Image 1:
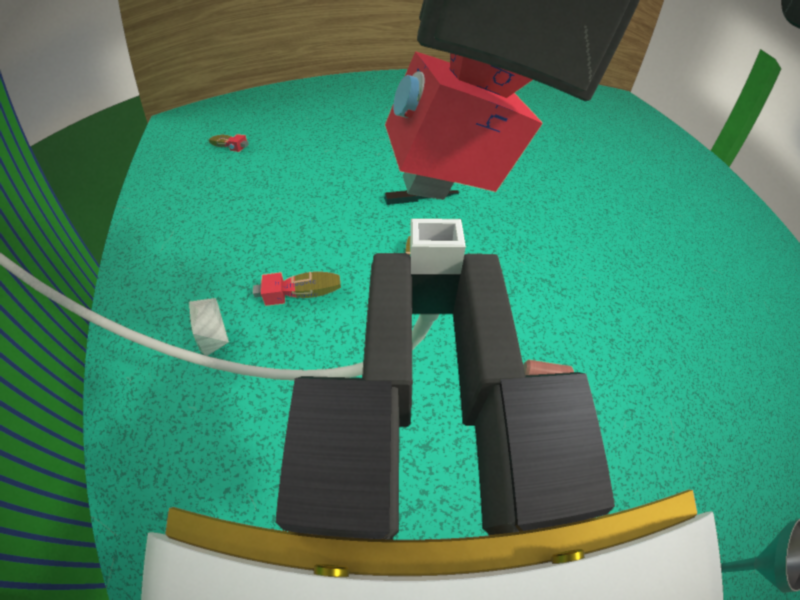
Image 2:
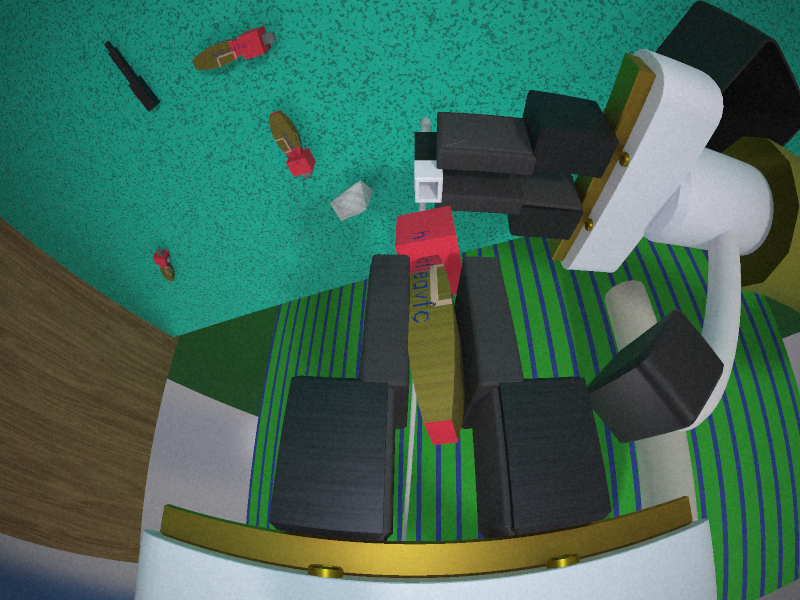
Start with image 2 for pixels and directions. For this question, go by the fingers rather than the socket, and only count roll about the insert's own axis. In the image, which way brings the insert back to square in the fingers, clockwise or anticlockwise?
clockwise
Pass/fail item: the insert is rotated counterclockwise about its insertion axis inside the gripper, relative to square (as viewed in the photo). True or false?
True
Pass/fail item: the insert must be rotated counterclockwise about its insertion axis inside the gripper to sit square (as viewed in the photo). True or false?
False
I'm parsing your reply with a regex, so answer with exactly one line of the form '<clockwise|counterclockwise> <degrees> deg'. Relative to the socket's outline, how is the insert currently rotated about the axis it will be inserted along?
counterclockwise 12 deg
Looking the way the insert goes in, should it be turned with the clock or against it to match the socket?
With it
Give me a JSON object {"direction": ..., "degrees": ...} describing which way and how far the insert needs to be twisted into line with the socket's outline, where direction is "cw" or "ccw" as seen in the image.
{"direction": "cw", "degrees": 12}
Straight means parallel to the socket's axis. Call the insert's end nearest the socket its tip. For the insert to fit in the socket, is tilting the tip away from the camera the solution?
No
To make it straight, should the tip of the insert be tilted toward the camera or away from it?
The tip should be tilted 21° toward the camera.
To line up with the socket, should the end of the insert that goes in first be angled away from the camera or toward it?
toward
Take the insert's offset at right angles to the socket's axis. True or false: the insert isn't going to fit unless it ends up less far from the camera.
True
